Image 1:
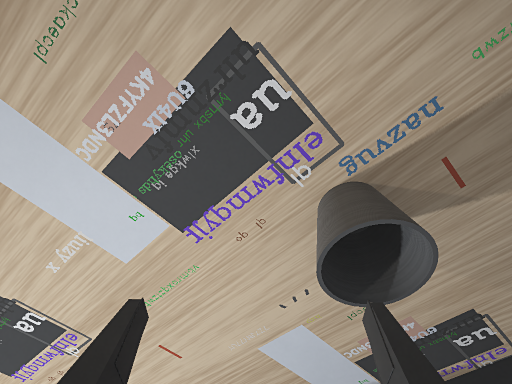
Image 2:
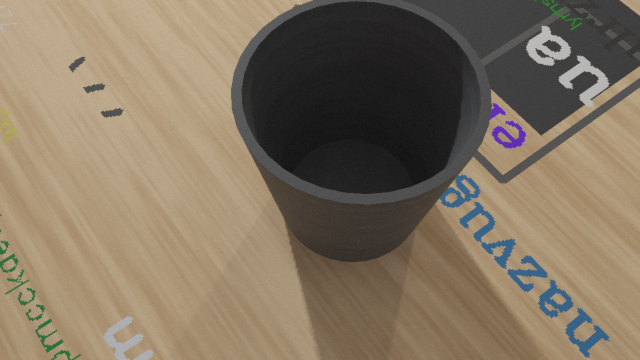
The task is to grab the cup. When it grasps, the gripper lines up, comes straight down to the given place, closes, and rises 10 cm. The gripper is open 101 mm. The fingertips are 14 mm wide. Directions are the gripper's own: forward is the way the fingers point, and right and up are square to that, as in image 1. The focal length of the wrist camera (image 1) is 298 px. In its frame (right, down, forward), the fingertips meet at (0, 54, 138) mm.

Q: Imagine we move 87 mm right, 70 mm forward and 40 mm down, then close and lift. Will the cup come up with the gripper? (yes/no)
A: yes
